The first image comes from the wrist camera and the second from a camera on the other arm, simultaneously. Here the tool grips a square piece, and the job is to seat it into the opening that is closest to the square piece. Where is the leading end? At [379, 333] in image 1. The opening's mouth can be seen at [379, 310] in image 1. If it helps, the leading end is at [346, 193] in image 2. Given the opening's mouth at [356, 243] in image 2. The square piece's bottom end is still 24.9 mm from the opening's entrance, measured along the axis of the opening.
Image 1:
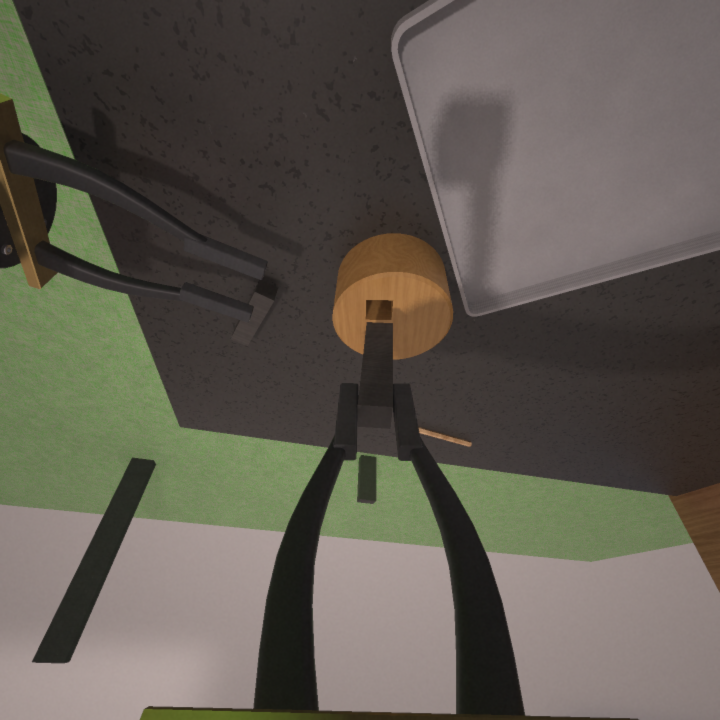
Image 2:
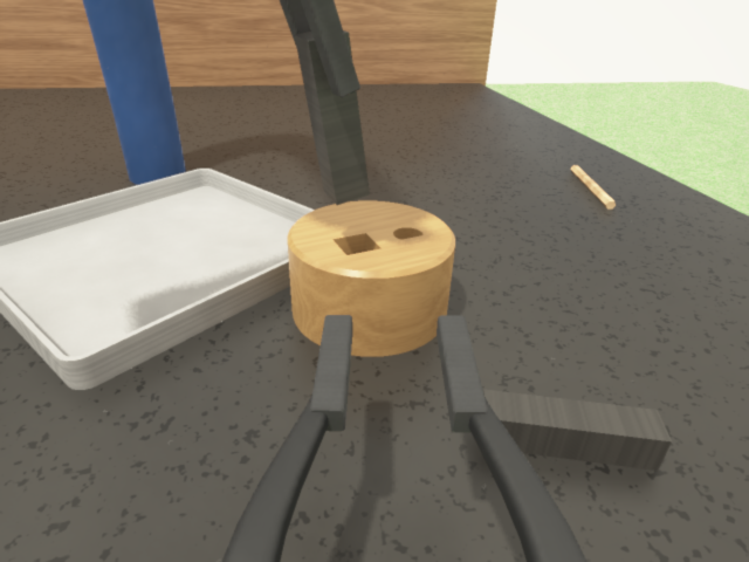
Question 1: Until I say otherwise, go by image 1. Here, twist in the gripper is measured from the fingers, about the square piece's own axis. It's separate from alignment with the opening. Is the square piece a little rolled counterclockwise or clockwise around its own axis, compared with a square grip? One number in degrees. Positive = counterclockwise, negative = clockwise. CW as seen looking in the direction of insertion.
-1
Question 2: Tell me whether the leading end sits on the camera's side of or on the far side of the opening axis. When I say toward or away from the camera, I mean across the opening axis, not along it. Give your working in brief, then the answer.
Image 1: leading end at [379, 333], opening at [379, 310]
Image 2: leading end at [346, 193], opening at [356, 243]
Let g be the gap along the axis, d the offset away from image 1's camera, and s the offset to the right in image 1
s ≈ 0.2 mm
In image 1 it looks 13.1 mm out along the axis: 0.67 g + 0.74 d = 13.1
In image 2 it looks -4.5 mm across the axis (right is positive): 0.9 d - 0.44 s = -4.5
Solving: g = 25.0 mm, d = -4.9 mm
Final answer: camera's side
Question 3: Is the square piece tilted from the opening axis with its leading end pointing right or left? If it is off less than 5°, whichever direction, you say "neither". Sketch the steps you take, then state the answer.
Leading end at [379, 333]
50 mm back along its center line: [375, 397]
If it were straight, that would be at [379, 408]
The difference has a component of 3.3 px left
At about 2.11 px/mm, that's 3.3 / 2.11 = 1.6 mm
Its rear end leans asin(1.6 / 50) = 2° that way, so its leading end points right
Final answer: neither
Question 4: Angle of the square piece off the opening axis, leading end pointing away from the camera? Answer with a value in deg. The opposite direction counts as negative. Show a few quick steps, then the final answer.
Leading end at [379, 333]
50 mm back along its center line: [375, 397]
If it were straight, that would be at [379, 408]
The difference has a component of 9.6 px towards the camera
At about 1.12 px/mm, that's 9.6 / 1.12 = 8.6 mm
Its rear end leans asin(8.6 / 50) = 10° that way, so its leading end points away from the camera
Final answer: +10
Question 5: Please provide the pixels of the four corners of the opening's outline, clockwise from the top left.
[365, 299], [393, 300], [391, 320], [365, 319]
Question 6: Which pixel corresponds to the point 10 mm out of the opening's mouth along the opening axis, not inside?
[379, 321]
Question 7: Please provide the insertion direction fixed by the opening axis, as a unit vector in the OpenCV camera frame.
[0.04, -0.78, 0.63]
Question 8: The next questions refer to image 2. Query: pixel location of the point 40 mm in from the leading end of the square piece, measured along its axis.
[331, 97]
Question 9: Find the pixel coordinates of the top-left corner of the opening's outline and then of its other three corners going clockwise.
[332, 239], [365, 233], [381, 248], [346, 255]
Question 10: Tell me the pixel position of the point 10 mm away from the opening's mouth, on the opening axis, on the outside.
[356, 223]
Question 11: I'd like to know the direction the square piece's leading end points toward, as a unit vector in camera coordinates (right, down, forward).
[0.11, 0.79, 0.60]
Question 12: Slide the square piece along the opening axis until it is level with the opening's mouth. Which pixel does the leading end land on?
[346, 245]
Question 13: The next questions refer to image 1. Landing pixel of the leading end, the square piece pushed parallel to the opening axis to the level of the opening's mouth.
[379, 304]
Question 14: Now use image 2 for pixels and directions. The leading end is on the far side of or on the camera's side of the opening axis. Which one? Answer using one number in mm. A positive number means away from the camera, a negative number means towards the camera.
-1.9
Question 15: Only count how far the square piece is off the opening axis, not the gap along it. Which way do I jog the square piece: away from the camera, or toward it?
away
